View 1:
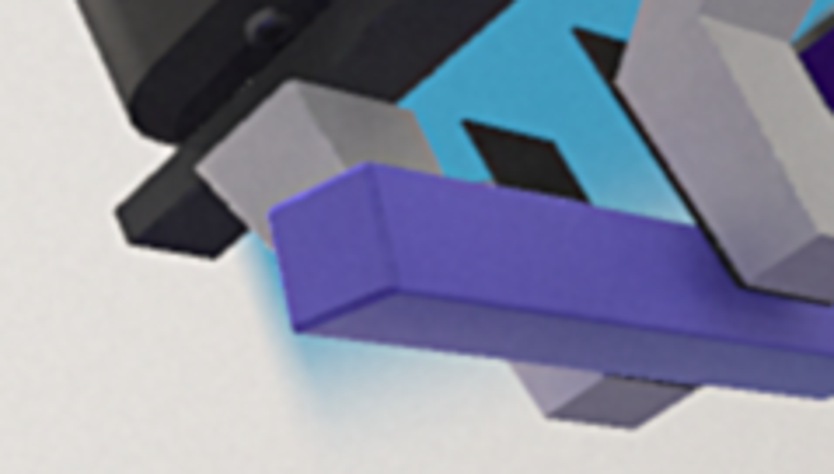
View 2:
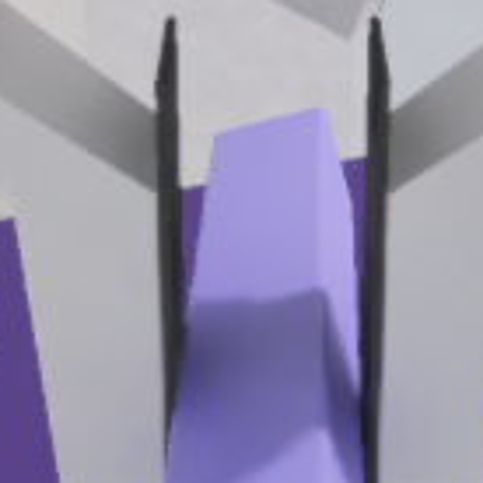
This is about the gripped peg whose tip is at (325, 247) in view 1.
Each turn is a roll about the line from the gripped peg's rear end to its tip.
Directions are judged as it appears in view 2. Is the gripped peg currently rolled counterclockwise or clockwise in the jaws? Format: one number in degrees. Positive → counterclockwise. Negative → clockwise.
15
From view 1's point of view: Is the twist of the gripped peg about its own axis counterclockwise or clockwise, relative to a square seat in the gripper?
clockwise
